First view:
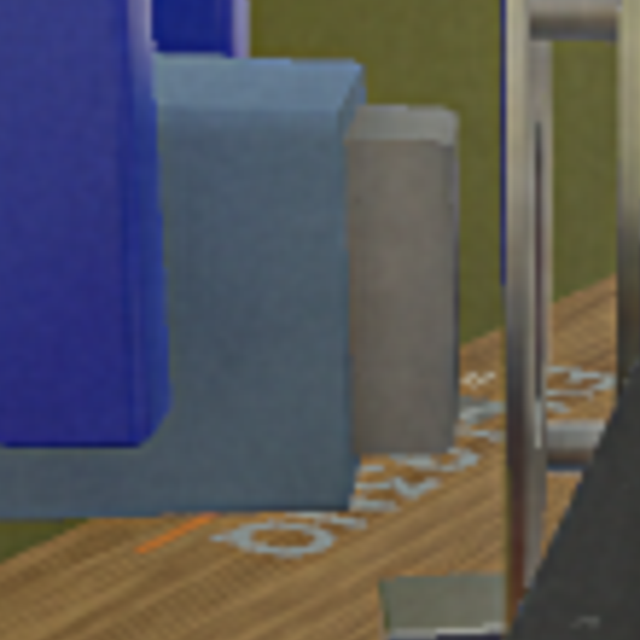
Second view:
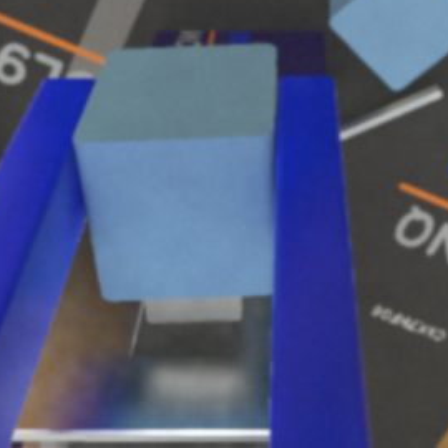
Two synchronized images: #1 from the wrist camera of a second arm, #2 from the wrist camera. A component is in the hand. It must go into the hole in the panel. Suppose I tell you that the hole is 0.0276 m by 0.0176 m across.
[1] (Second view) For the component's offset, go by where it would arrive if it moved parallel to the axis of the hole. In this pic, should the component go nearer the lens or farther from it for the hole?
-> Nearer
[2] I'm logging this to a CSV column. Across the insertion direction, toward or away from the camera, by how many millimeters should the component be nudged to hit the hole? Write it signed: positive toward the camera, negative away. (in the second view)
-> 1.0
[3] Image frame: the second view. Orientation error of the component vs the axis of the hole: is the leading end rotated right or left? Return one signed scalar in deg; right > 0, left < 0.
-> +2
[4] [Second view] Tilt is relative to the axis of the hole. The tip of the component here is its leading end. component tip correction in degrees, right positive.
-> -2
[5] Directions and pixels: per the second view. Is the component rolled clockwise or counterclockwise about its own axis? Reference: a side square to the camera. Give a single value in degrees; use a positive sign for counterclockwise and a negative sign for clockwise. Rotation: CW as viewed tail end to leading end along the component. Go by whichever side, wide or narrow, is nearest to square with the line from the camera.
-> -9
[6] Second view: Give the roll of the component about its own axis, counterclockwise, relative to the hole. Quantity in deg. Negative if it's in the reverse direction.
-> +1
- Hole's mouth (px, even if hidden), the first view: (517, 271)
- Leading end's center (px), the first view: (456, 278)
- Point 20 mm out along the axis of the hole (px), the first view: (274, 266)
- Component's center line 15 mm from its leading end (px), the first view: (275, 276)
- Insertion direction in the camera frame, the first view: [1.00, 0.01, 0.09]
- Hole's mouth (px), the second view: (188, 302)
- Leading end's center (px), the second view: (201, 275)
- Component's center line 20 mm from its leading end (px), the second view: (192, 185)
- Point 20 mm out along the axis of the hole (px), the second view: (183, 213)
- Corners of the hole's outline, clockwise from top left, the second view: (152, 255), (239, 255), (229, 356), (129, 356)
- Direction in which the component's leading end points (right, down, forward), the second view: [0.04, 0.92, 0.38]
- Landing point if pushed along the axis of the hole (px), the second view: (202, 297)
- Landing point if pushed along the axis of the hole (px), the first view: (518, 279)
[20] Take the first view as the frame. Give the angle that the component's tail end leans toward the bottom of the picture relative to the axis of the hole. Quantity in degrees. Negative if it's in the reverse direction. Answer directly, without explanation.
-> +1
